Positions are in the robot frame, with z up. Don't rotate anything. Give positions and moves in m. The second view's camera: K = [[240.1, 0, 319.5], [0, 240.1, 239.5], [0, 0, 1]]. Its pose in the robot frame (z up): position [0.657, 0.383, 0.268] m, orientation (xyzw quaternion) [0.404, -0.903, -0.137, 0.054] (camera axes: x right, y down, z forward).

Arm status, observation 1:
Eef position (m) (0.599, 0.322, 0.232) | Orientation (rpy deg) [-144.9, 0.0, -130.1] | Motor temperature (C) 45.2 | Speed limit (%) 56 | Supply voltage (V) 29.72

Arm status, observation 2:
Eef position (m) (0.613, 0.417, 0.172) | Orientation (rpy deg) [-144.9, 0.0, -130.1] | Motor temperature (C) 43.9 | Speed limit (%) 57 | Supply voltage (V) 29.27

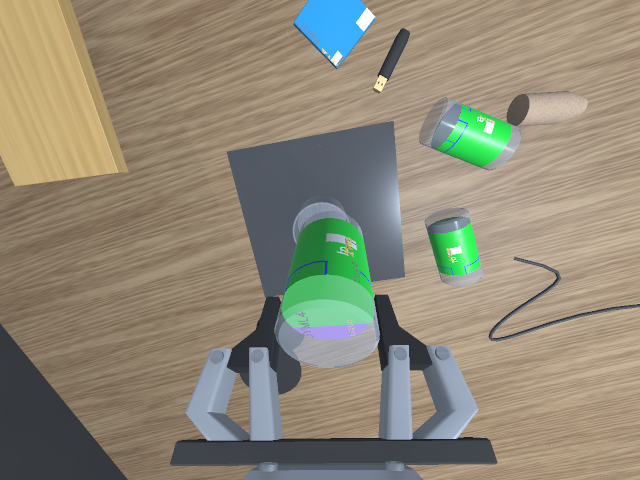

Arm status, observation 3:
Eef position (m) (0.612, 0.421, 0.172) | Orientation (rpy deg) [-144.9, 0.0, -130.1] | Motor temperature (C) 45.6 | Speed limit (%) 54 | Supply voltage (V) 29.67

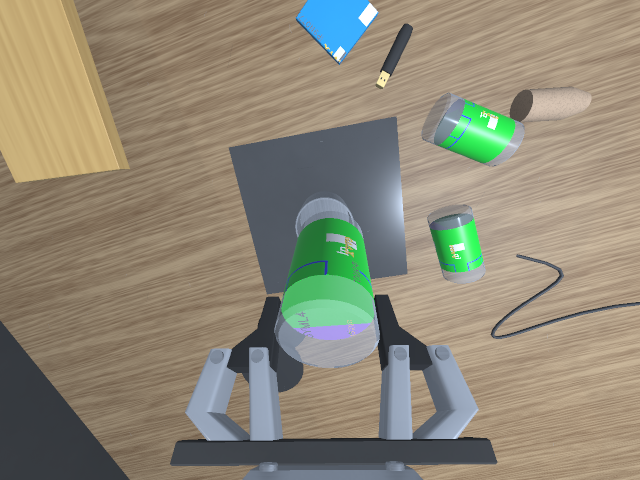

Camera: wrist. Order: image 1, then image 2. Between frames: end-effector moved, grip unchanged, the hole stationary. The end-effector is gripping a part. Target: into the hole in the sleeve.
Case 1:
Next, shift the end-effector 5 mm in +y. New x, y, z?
(0.612, 0.426, 0.172)
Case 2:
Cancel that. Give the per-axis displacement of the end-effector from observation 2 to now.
(-0.001, 0.004, 0.000)
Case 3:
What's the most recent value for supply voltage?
29.67 V
